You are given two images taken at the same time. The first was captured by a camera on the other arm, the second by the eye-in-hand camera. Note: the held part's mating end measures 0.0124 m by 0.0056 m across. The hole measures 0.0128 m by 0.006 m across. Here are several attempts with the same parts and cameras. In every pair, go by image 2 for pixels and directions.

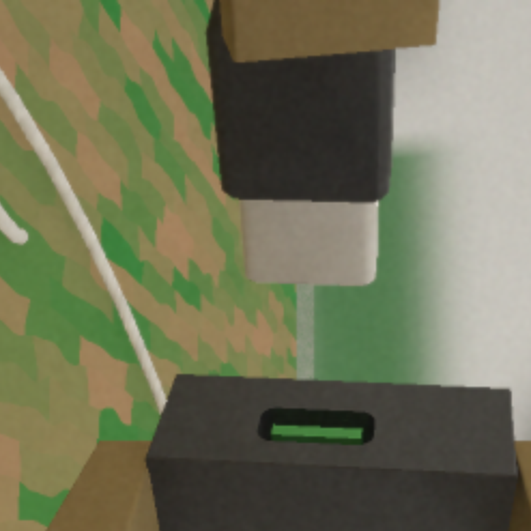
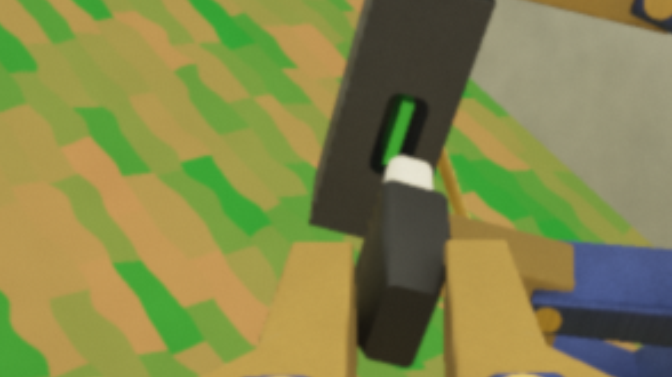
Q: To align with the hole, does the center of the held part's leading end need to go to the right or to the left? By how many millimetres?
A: 0.0 mm
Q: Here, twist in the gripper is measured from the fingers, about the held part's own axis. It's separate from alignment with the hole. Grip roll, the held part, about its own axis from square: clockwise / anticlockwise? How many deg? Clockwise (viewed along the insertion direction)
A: 17.7° clockwise
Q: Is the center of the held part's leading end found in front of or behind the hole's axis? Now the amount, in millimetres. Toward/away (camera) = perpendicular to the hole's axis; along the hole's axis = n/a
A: 0.0 mm
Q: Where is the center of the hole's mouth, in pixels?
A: (398, 137)
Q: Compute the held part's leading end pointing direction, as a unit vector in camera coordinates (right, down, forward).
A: [0.00, -0.62, 0.78]

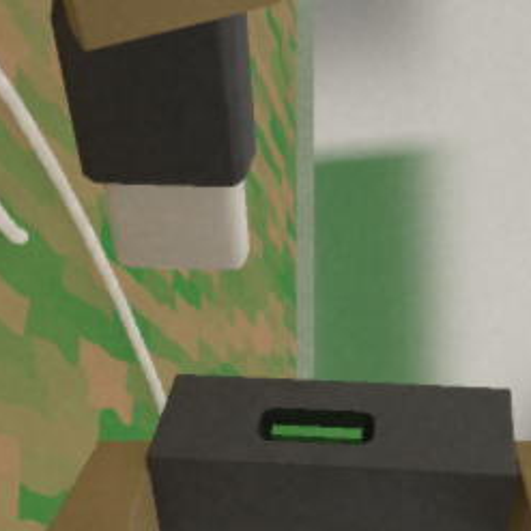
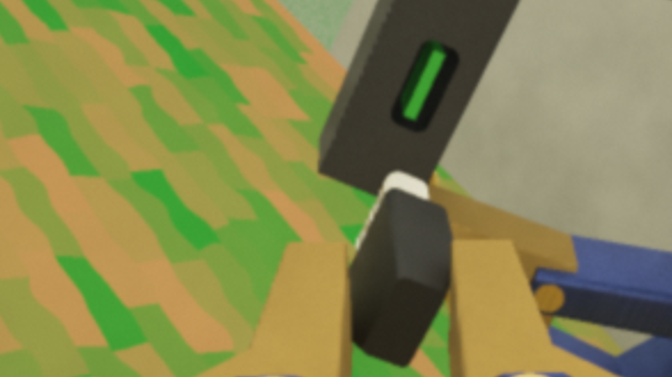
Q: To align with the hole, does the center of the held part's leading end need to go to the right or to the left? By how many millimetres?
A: 7.6 mm right
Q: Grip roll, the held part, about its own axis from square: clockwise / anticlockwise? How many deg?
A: 25.6° clockwise
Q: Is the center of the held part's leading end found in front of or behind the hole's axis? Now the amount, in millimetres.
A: 9.9 mm behind
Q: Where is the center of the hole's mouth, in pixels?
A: (424, 87)
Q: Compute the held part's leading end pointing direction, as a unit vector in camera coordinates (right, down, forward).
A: [-0.05, -0.54, 0.84]

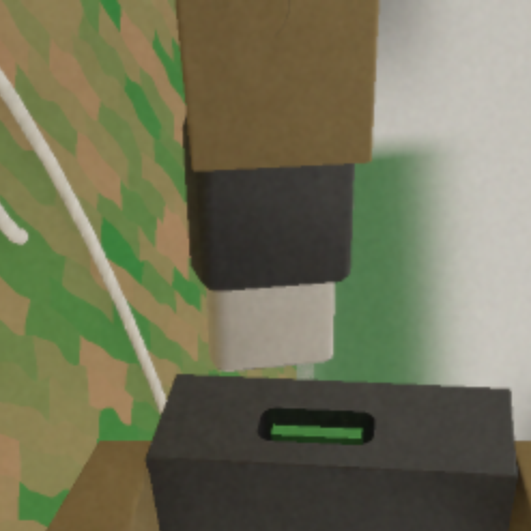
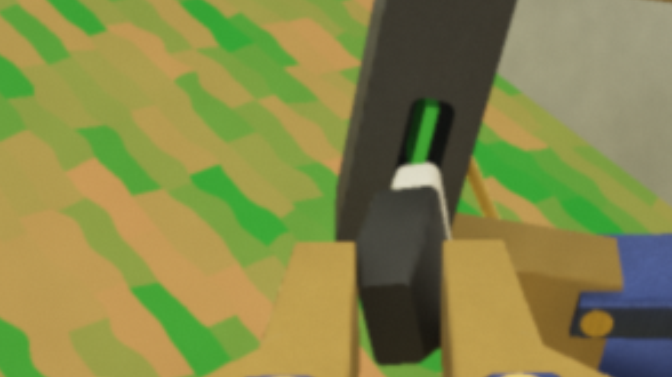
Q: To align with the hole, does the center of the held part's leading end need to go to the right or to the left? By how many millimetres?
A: 1.0 mm right
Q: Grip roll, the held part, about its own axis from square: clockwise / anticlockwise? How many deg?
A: 10.1° anticlockwise
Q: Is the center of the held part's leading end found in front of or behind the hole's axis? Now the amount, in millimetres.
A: 4.4 mm behind
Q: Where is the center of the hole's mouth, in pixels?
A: (424, 144)
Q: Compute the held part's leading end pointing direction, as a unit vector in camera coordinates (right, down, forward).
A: [0.15, -0.58, 0.80]

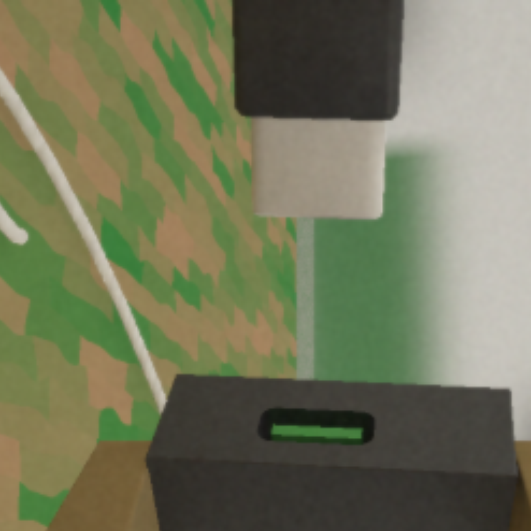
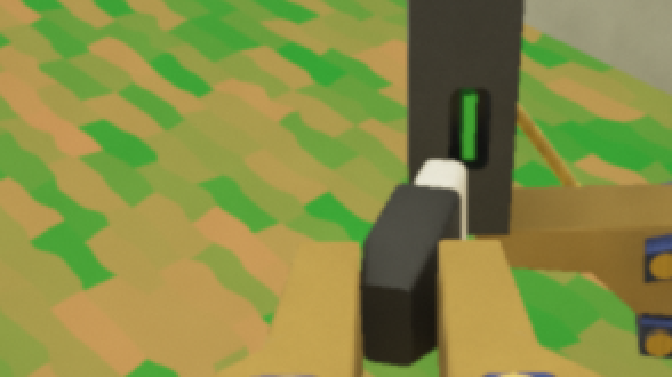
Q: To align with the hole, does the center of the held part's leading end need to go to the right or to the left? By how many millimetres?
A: 4.4 mm right
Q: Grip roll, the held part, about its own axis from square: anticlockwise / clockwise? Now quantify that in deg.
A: 1.3° anticlockwise
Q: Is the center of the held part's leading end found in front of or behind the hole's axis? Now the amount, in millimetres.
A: 0.8 mm in front
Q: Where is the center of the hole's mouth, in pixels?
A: (469, 130)
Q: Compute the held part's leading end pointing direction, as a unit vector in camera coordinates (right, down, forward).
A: [0.27, -0.60, 0.76]
